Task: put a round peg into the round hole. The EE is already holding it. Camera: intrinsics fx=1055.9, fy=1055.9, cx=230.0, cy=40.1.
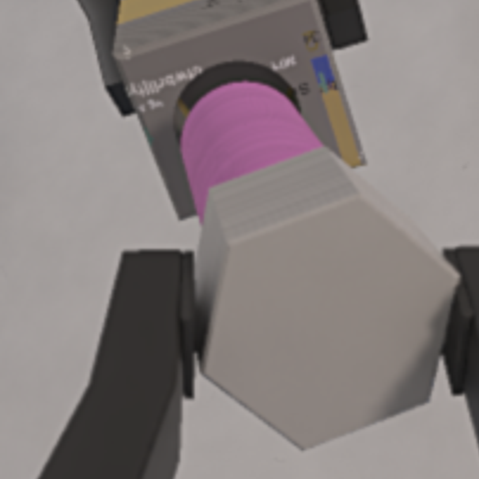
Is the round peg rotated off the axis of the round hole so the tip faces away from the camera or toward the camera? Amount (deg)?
Away, 11 degrees
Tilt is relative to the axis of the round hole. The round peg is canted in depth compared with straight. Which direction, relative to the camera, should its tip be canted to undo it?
Toward the camera
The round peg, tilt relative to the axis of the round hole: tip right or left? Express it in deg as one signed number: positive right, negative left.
-6
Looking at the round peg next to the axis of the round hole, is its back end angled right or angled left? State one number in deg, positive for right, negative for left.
6
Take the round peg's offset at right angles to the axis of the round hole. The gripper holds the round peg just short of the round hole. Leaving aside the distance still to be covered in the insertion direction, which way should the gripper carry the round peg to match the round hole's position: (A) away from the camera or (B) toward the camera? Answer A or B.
A
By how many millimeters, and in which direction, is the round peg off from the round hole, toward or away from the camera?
2.2 mm toward the camera
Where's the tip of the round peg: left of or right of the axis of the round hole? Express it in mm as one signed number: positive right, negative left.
0.5
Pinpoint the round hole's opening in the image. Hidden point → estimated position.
x=237, y=120
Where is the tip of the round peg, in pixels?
x=242, y=140
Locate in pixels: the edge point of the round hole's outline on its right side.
x=301, y=112
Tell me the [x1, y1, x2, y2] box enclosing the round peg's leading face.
[189, 89, 293, 191]
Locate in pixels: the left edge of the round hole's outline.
x=173, y=127
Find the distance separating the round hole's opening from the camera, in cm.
25.0 cm
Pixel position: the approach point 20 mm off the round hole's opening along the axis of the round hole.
x=242, y=160
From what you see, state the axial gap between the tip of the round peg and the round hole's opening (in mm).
14.9 mm
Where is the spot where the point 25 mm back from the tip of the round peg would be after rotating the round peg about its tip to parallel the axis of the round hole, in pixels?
x=248, y=197
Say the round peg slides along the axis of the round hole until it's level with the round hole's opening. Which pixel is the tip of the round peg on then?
x=238, y=111
